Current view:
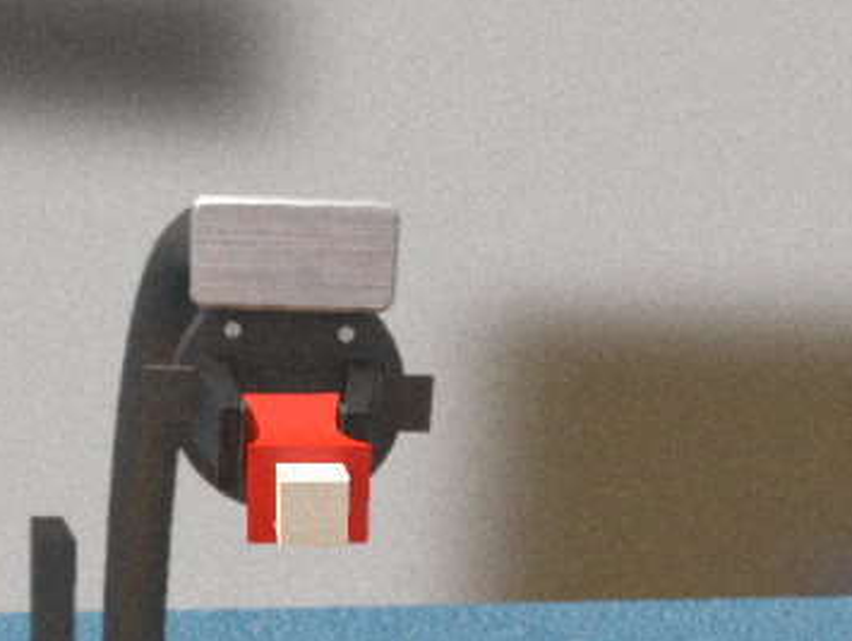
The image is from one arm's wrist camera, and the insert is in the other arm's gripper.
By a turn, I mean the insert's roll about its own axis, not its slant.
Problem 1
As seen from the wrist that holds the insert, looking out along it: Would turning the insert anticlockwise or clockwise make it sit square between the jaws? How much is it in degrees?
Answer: Anticlockwise, 1.9°
